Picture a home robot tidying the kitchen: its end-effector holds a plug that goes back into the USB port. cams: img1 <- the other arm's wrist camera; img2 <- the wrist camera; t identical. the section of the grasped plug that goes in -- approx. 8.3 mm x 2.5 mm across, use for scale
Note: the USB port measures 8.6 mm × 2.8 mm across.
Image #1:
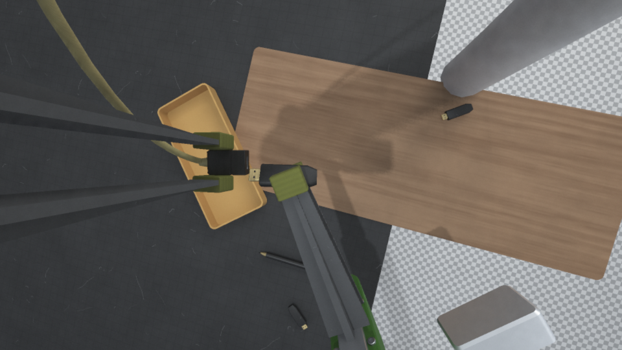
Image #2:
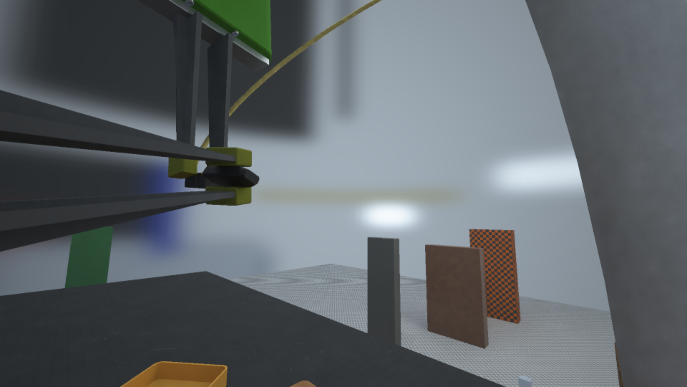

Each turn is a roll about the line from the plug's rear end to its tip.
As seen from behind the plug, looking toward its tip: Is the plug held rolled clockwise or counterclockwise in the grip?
clockwise
